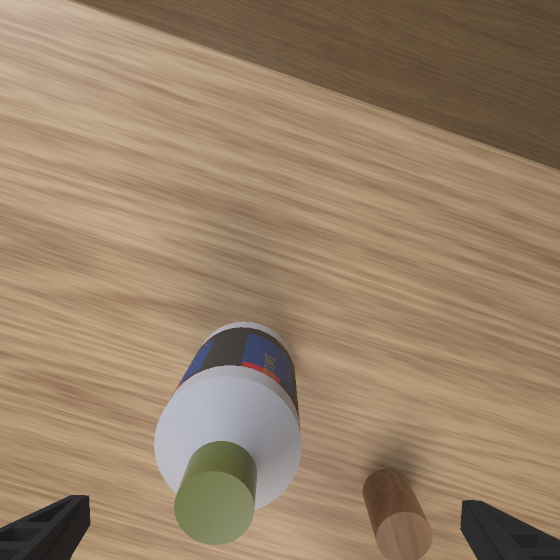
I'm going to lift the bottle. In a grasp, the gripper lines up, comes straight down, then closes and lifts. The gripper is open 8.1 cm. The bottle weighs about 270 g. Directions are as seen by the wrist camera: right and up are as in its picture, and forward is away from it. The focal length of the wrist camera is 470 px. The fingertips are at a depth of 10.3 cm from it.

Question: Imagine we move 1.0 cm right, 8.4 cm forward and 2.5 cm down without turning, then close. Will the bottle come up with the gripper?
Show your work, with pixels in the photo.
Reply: Open fingertips: (199, 470) and (404, 473)
Their height above the table: 12.1 cm
Way in: a finger hits the bottle at (187, 515).
Answer: No.

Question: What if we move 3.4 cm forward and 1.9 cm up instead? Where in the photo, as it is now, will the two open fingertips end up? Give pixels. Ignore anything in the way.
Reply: (137, 386) and (415, 390)
